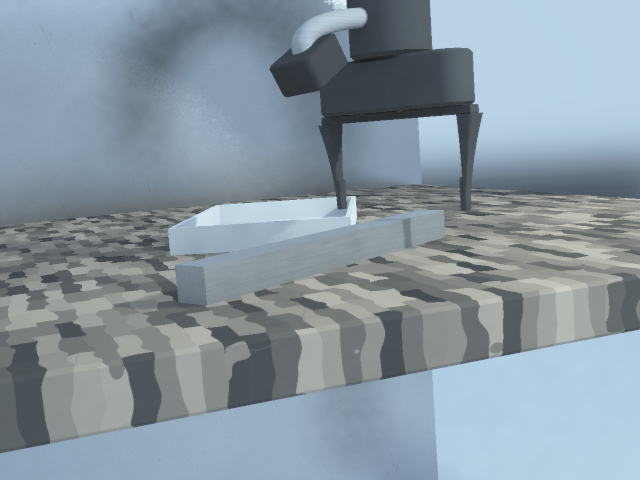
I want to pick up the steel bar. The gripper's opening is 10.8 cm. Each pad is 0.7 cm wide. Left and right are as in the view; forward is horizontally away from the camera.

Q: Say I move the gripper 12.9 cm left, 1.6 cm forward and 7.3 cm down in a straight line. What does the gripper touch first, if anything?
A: The tray
